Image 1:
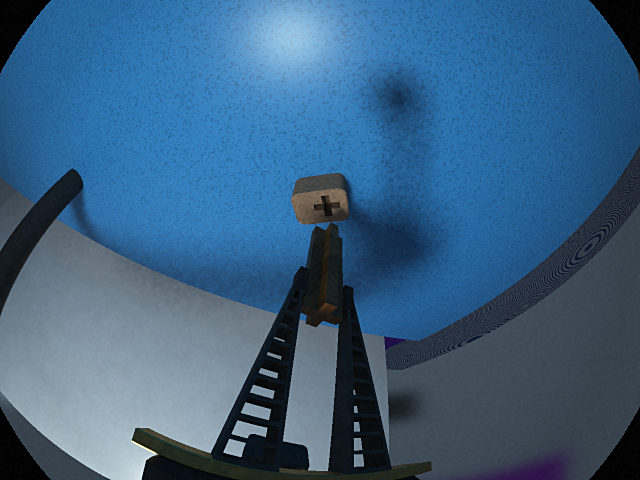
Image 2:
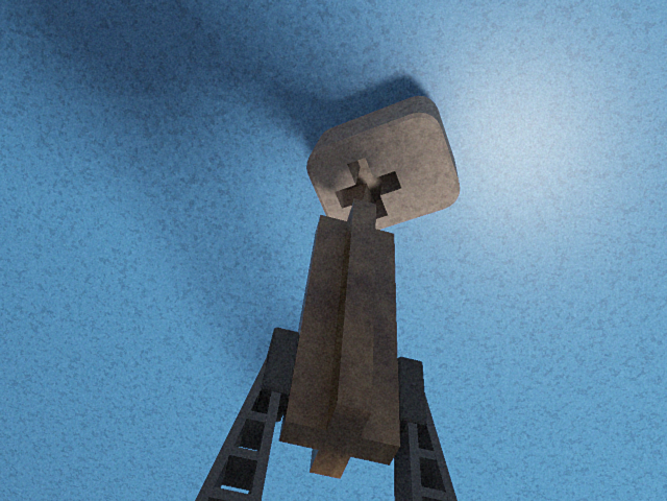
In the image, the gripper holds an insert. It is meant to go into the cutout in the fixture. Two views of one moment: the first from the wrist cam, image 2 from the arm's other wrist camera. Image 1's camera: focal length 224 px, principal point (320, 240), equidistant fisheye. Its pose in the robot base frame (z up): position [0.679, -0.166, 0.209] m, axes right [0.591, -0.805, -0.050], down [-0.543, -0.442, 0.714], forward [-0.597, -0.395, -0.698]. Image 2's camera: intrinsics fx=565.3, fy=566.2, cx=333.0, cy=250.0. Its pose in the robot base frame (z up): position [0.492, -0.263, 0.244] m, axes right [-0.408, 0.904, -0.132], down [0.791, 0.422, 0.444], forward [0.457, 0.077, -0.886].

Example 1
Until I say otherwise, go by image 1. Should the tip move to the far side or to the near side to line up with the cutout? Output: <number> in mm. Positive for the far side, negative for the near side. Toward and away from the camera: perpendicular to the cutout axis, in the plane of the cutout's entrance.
0

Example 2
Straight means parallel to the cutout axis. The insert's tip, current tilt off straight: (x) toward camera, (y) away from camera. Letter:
y

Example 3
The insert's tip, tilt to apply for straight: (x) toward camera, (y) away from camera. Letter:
x

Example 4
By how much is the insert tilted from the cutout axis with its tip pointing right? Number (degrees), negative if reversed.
1
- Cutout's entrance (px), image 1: (327, 206)
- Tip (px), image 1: (327, 235)
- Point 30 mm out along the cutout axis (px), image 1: (326, 226)
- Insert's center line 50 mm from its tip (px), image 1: (323, 277)
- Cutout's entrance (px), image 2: (367, 190)
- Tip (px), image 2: (354, 232)
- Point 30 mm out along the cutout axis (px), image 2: (361, 220)
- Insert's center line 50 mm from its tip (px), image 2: (346, 339)
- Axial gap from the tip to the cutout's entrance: 41 mm
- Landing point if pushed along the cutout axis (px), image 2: (364, 190)
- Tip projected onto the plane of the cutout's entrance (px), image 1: (328, 206)
